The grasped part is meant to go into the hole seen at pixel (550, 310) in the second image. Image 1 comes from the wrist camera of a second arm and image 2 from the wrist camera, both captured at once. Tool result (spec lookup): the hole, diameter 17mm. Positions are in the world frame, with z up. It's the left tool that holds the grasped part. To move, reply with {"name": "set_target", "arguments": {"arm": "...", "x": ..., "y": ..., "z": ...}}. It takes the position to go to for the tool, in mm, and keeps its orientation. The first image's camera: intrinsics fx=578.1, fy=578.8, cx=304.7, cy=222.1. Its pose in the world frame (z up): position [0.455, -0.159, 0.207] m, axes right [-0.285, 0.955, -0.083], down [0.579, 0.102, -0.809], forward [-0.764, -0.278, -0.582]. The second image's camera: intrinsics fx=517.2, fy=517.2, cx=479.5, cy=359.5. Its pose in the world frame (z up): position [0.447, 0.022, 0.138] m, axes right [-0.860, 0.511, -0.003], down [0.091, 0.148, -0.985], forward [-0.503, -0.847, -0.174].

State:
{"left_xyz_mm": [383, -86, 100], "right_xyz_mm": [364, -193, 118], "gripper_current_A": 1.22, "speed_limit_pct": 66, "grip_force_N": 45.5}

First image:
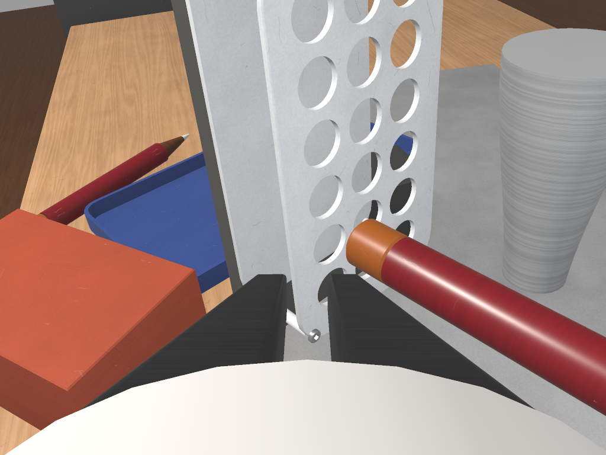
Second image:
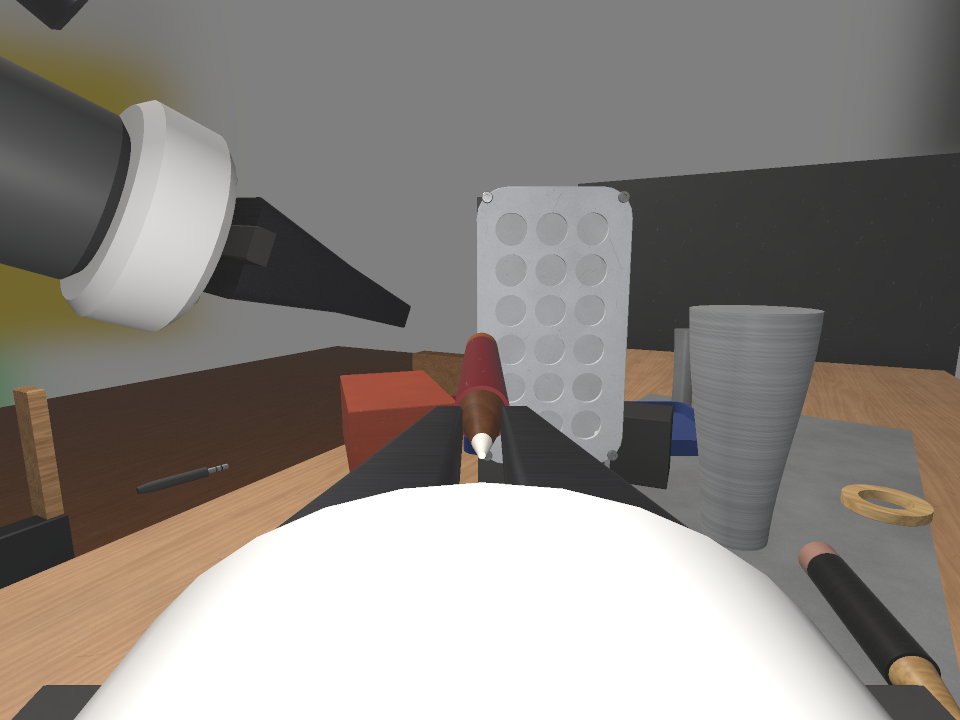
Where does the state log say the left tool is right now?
[383, -86, 100]

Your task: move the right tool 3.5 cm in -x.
{"name": "set_target", "arguments": {"arm": "right", "x": 329, "y": -193, "z": 118}}
